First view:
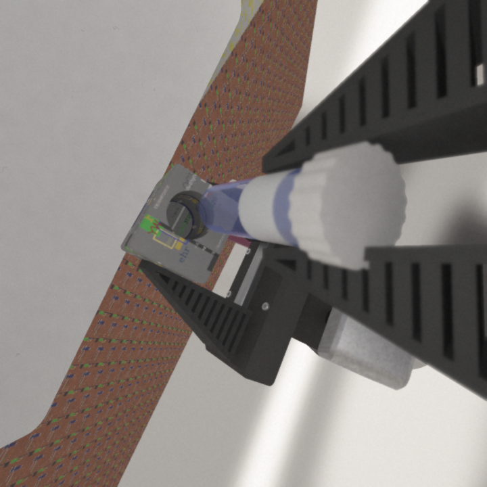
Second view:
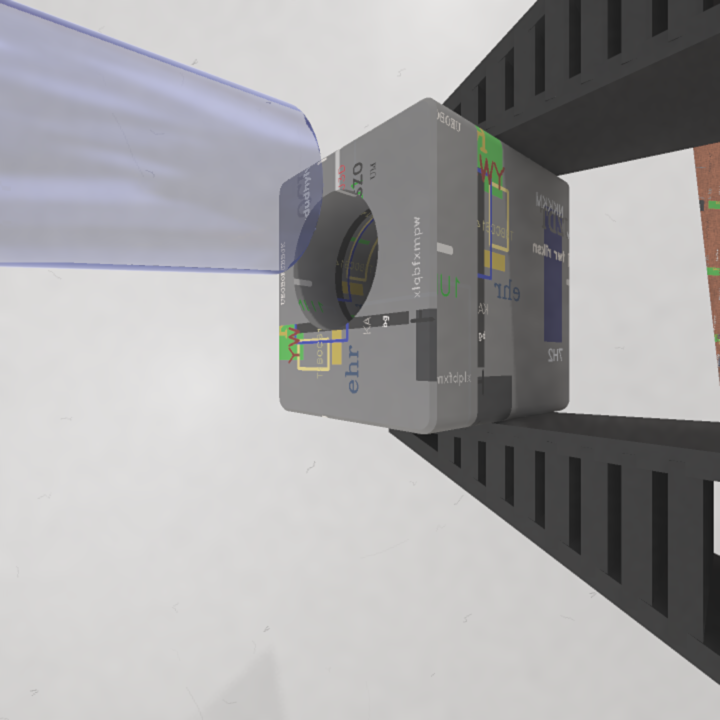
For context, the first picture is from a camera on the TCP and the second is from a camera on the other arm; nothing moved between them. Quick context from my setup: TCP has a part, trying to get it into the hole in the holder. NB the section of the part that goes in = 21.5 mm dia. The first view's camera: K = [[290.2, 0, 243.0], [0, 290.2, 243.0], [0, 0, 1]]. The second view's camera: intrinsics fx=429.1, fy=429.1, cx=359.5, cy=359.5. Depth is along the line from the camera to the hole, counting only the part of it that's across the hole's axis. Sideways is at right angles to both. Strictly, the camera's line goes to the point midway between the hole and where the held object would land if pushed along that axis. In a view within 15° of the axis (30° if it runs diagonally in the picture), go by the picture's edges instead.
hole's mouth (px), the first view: (191, 214)
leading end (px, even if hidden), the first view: (221, 209)
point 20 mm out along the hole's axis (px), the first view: (205, 209)
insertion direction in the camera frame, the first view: [-0.47, 0.03, 0.88]
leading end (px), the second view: (276, 193)
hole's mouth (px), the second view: (330, 261)
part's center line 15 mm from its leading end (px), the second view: (161, 172)
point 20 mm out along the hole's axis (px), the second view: (216, 239)
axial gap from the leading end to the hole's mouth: 14.7 mm
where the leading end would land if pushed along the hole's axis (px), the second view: (359, 217)
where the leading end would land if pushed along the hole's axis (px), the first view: (209, 213)
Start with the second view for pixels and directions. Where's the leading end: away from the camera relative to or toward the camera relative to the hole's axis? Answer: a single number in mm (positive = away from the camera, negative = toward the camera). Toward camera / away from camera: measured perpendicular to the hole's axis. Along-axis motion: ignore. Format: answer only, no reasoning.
-5.1
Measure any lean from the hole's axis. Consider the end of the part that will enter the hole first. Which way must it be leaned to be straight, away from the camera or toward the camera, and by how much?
Toward the camera, 6°
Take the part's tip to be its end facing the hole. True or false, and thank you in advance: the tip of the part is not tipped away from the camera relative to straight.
False
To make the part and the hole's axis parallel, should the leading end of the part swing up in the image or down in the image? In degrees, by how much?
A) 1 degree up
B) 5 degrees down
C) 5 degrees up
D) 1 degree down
B
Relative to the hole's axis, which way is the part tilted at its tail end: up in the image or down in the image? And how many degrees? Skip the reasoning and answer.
5 degrees down
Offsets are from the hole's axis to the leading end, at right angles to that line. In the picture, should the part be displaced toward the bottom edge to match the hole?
Yes
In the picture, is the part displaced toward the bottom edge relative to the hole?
No
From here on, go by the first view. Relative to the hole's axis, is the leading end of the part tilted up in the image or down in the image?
up
